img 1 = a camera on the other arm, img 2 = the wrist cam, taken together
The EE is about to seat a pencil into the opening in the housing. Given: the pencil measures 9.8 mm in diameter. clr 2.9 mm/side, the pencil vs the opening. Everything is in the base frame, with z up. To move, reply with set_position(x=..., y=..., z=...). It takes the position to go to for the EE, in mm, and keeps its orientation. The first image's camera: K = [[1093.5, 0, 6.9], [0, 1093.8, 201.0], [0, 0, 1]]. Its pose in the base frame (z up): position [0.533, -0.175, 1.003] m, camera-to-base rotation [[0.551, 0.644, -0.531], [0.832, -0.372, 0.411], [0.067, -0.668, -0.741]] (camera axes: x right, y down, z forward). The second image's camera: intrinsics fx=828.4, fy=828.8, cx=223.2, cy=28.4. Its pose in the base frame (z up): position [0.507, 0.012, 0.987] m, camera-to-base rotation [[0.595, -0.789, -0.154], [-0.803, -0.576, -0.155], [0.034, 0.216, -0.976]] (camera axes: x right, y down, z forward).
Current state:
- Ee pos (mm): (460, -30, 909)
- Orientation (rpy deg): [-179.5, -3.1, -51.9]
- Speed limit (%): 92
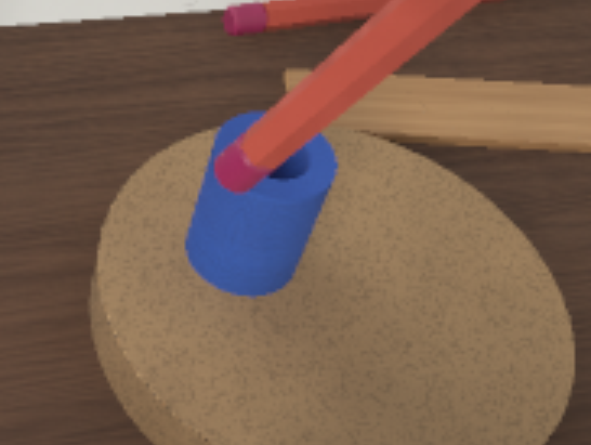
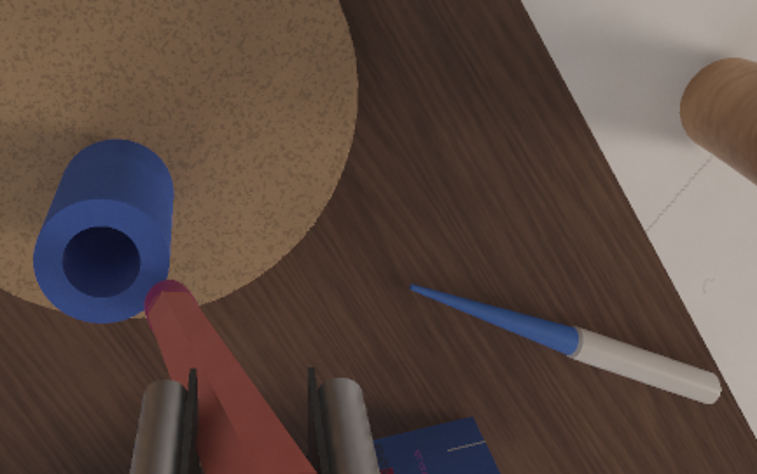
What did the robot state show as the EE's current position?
(460, -30, 909)
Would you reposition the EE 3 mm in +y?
set_position(x=460, y=-27, z=909)
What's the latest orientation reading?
[-179.5, -3.1, -51.9]
